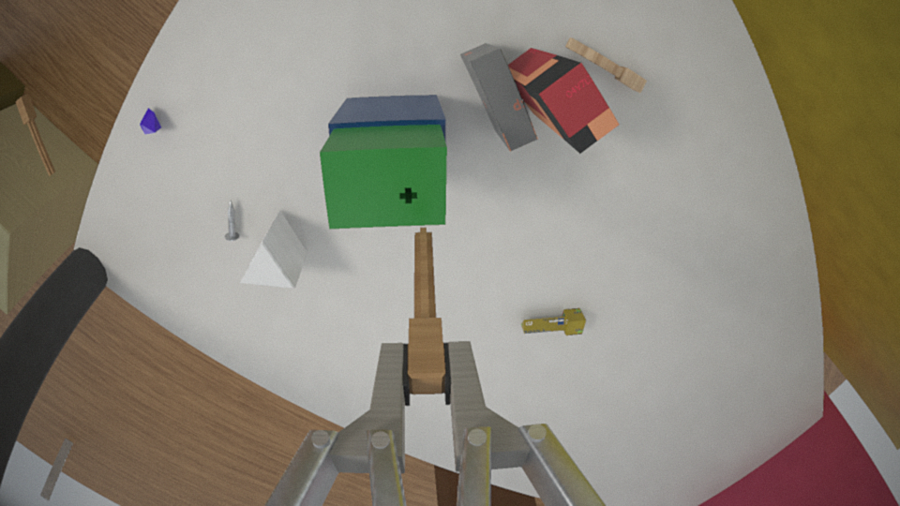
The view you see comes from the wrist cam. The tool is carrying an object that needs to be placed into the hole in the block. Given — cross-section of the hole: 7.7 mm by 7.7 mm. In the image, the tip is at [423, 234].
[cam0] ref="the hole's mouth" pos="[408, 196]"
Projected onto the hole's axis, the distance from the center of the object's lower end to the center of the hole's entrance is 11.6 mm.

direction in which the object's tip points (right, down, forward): [-0.06, -0.60, 0.80]
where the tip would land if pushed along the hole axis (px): [422, 221]
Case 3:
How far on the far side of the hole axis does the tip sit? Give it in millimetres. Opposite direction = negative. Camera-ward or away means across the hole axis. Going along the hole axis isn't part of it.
+13.1
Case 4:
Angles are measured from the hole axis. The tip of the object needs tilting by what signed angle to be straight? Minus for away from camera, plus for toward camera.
-4.5°
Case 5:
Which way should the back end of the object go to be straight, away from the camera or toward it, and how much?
Toward the camera, 4.5 degrees.
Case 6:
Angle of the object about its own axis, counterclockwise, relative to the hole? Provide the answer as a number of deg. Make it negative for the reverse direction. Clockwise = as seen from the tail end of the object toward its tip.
0.0
